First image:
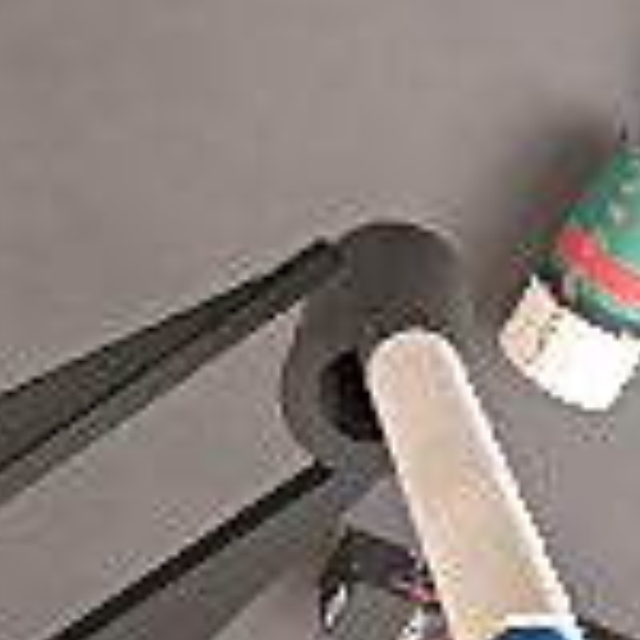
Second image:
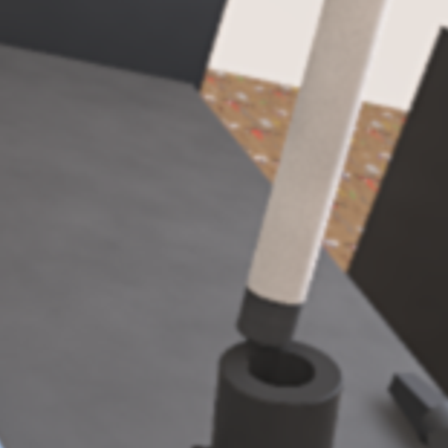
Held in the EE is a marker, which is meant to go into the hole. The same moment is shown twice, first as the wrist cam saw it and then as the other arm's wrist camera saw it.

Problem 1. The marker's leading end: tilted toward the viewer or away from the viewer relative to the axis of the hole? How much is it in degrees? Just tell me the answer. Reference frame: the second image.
toward, 9°

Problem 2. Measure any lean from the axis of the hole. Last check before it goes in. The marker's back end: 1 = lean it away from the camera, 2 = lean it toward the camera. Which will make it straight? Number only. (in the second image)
2

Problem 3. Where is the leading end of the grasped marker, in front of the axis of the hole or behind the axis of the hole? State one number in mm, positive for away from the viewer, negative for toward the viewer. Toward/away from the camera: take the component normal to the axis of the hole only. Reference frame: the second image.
8

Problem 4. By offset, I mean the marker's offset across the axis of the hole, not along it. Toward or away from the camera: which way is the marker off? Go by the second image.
Away from the camera

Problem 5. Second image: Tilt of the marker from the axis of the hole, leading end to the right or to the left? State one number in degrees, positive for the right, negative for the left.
-8

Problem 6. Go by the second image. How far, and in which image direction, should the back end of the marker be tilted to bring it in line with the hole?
8° to the left
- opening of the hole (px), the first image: [368, 395]
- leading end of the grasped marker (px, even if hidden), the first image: [402, 343]
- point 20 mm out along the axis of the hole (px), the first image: [354, 456]
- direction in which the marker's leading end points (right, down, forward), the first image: [-0.08, -0.29, 0.95]
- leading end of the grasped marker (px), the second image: [262, 337]
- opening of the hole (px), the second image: [280, 368]
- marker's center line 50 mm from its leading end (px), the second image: [332, 88]
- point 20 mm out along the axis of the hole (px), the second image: [292, 273]
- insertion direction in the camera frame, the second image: [-0.05, 0.92, 0.40]
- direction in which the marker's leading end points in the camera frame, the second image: [-0.22, 0.94, 0.26]
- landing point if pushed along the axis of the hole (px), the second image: [262, 343]
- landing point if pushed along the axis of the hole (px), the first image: [402, 339]

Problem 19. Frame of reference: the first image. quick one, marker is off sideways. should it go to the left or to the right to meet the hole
to the left

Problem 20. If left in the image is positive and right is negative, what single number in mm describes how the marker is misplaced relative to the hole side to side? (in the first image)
-3 mm
